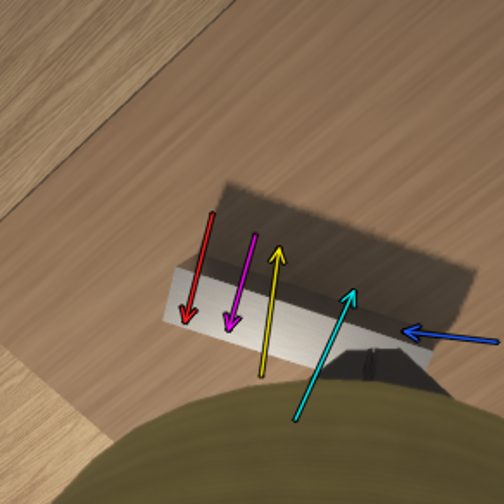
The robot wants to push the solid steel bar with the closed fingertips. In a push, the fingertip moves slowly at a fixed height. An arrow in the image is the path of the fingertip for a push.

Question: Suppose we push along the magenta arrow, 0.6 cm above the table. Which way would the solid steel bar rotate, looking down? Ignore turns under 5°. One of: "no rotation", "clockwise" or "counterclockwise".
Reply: counterclockwise

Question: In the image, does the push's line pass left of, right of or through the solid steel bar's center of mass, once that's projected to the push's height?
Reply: Left of it

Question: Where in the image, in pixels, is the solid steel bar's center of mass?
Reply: (305, 326)

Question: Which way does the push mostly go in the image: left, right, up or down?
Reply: down

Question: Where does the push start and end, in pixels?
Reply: From (255, 234) to (228, 329)
